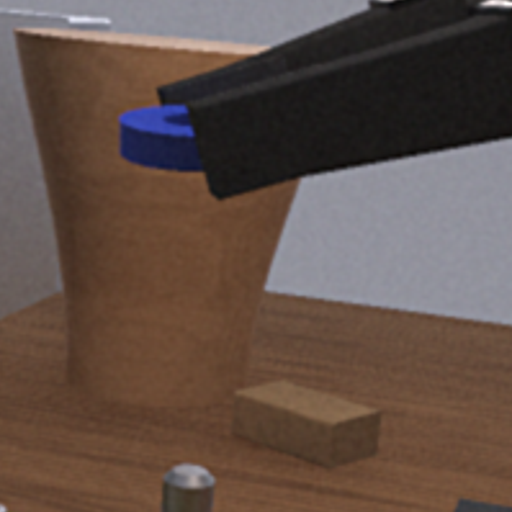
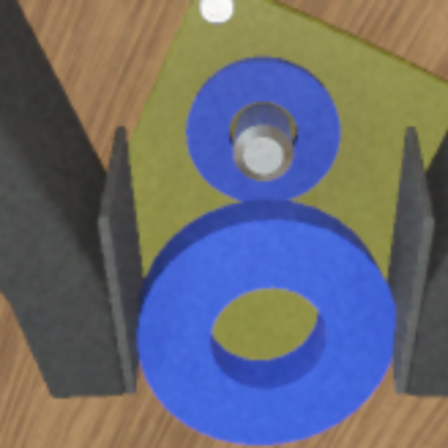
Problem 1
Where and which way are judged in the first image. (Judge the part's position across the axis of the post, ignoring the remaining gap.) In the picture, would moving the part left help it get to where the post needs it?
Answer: No
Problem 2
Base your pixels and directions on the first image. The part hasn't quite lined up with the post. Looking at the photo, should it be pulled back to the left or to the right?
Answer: It should be pulled back to the right.
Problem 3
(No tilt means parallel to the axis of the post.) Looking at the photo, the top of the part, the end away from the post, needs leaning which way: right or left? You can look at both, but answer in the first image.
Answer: right
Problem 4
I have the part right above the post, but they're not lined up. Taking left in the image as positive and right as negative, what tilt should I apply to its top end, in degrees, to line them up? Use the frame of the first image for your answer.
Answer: -3°
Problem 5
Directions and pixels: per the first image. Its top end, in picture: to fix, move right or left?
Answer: right
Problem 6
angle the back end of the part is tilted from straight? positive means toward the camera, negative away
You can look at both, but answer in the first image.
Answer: +6°
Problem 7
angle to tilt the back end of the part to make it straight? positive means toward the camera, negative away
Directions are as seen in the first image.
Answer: -6°
